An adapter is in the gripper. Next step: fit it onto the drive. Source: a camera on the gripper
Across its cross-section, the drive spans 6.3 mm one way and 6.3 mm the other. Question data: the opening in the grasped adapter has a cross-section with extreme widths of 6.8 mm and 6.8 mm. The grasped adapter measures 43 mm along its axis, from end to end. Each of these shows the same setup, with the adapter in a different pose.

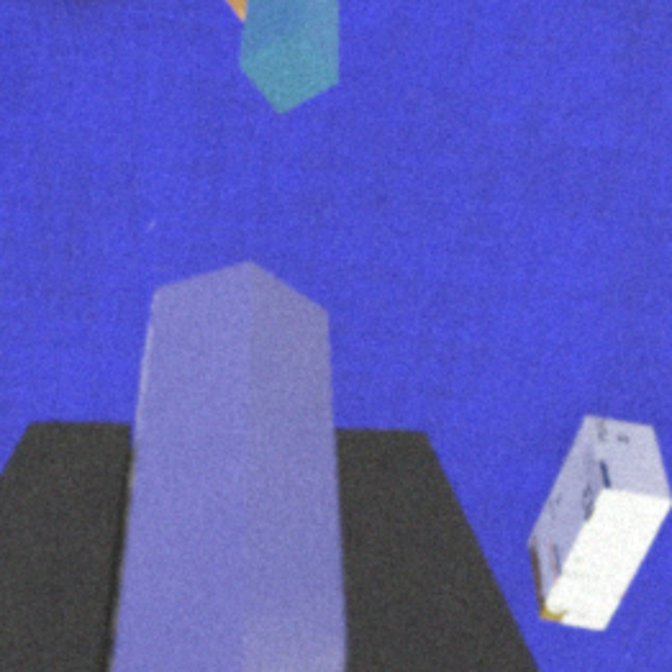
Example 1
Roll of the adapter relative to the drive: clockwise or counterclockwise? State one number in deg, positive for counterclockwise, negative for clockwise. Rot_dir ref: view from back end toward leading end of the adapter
-15
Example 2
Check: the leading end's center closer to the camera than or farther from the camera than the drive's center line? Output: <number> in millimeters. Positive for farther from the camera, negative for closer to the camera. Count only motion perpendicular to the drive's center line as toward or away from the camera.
2.9
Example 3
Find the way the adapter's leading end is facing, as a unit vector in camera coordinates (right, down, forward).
[-0.02, -0.51, 0.86]

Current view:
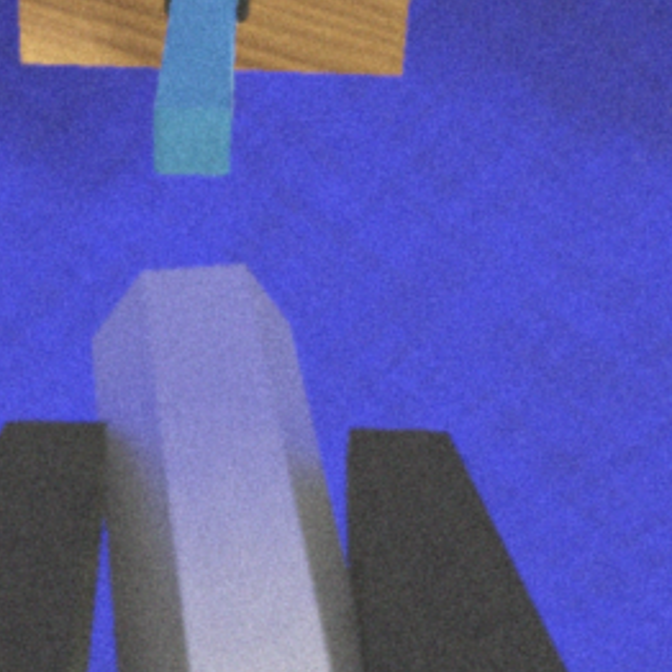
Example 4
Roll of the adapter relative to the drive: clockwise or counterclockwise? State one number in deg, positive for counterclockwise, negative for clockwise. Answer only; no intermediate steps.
0
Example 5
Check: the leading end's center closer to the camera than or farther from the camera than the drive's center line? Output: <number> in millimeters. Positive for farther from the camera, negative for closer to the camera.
0.5
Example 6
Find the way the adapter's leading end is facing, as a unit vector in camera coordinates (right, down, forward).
[-0.17, -0.58, 0.80]

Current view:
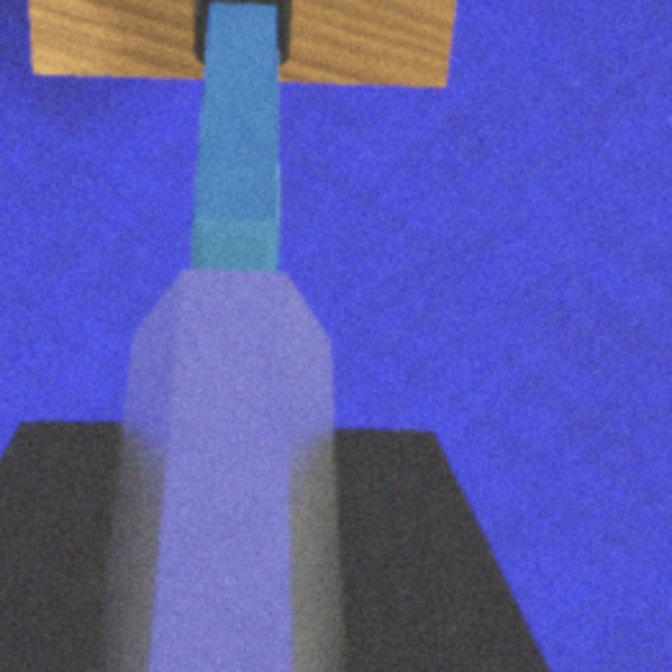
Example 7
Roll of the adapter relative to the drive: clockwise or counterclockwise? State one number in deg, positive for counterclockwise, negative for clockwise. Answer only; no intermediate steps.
0
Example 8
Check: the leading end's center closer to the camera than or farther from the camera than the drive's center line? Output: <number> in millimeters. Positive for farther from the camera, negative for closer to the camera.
0.0
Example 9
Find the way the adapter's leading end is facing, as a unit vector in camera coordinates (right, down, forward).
[-0.02, -0.51, 0.86]

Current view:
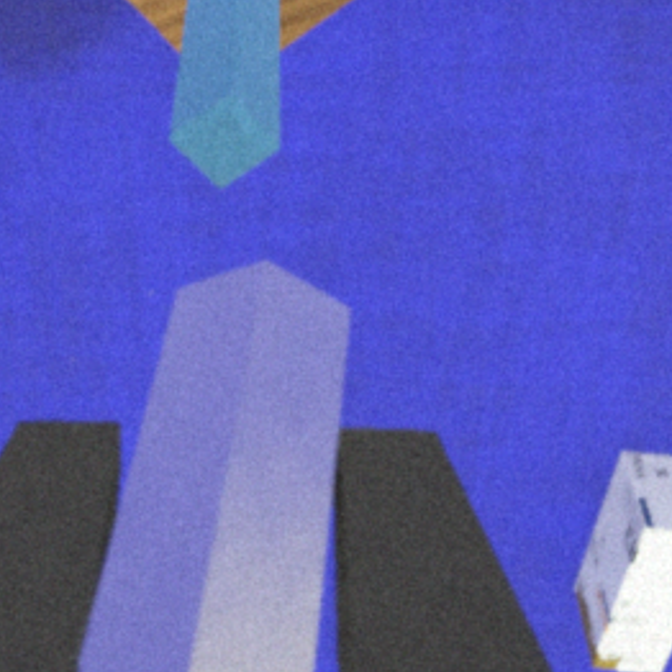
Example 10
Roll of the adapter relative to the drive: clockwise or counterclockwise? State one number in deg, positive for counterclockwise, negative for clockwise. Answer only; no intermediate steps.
-12
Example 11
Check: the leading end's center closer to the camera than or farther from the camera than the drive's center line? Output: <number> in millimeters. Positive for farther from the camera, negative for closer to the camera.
3.5
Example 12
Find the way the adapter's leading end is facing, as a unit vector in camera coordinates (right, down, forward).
[0.10, -0.54, 0.83]

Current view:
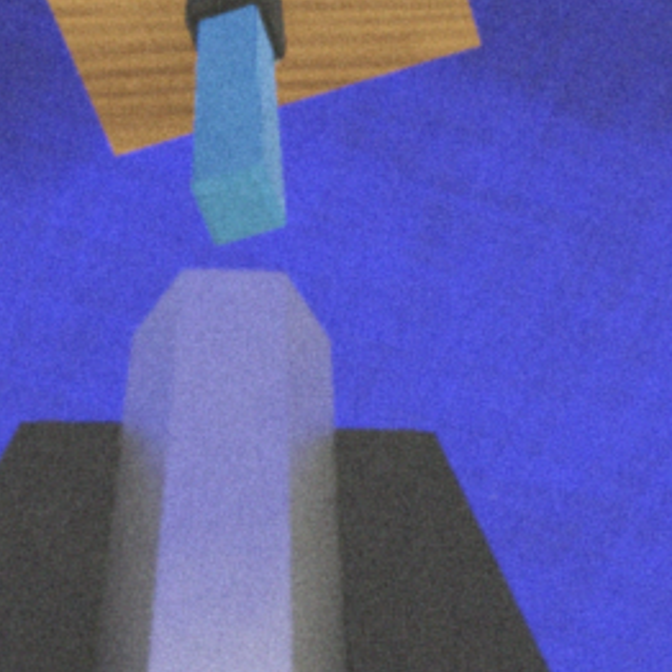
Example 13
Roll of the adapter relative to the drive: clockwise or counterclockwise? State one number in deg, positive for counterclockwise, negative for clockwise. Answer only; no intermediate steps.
-20
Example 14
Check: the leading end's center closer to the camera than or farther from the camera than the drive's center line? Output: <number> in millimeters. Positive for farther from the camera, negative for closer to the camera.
-2.3
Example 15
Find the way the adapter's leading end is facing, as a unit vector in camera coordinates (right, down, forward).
[-0.02, -0.51, 0.86]

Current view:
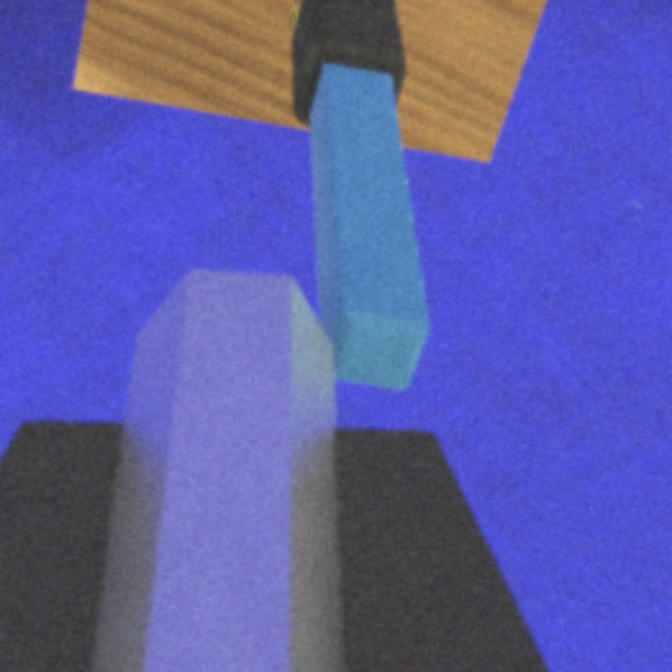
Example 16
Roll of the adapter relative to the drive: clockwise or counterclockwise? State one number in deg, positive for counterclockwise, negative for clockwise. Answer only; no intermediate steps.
8
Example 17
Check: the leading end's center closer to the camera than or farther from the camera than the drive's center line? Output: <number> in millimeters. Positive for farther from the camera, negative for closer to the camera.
-2.6
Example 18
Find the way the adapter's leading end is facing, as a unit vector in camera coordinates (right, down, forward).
[0.00, -0.48, 0.88]

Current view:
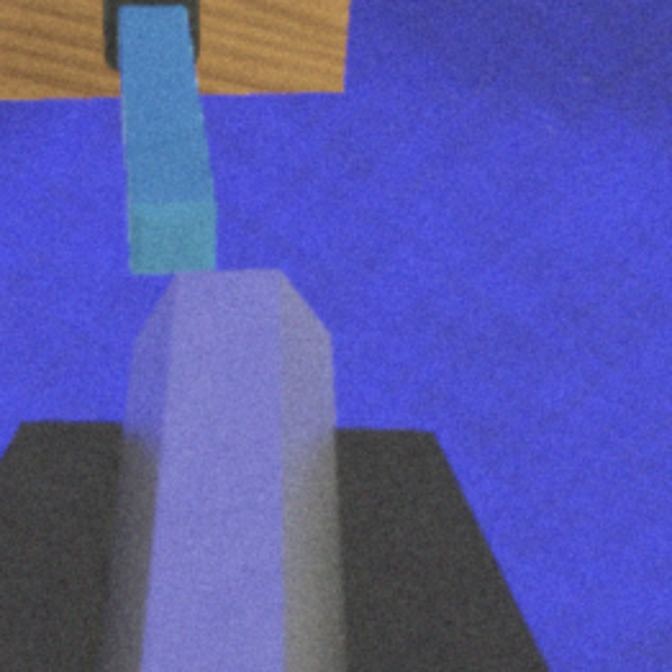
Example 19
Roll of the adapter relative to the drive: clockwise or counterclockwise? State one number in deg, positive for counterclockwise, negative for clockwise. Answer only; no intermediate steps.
4
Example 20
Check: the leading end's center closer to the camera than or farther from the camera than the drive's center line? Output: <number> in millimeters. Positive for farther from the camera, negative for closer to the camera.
1.0
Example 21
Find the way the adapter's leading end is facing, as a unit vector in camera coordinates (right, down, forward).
[-0.02, -0.51, 0.86]

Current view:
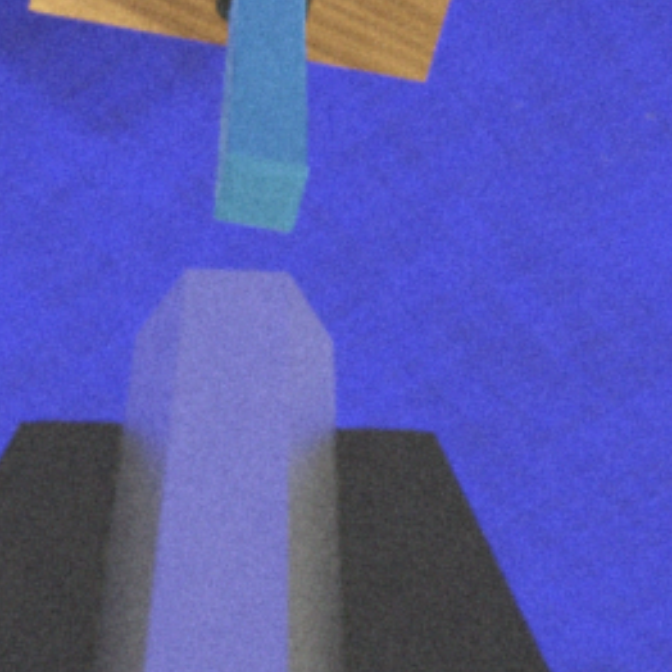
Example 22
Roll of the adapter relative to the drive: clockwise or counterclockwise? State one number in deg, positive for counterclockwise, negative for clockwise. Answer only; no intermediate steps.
9
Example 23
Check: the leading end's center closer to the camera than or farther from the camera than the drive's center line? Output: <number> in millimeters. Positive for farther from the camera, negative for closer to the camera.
1.2
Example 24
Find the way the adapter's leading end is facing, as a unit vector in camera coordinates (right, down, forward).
[0.00, -0.51, 0.86]
